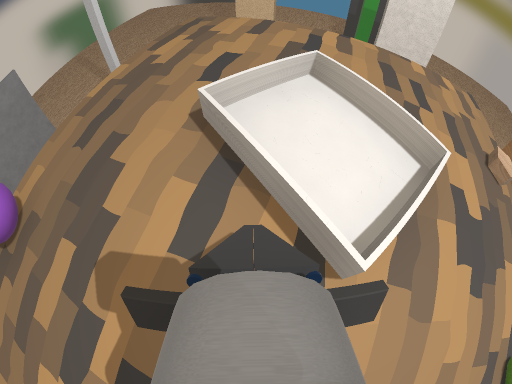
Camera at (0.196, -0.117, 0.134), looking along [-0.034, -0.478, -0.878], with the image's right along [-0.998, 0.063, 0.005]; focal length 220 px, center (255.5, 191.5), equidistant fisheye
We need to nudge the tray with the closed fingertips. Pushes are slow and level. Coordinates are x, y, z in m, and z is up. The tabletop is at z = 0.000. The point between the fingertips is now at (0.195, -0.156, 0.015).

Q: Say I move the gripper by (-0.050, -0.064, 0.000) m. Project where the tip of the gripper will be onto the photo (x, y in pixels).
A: (316, 143)

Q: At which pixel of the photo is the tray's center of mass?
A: (330, 133)

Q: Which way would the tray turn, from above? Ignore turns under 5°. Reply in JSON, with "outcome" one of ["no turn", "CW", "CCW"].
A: {"outcome": "no turn"}

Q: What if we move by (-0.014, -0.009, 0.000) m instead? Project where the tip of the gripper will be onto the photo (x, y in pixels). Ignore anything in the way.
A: (276, 215)

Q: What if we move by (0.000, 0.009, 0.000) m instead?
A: (254, 246)

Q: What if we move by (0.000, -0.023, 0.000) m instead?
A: (251, 196)
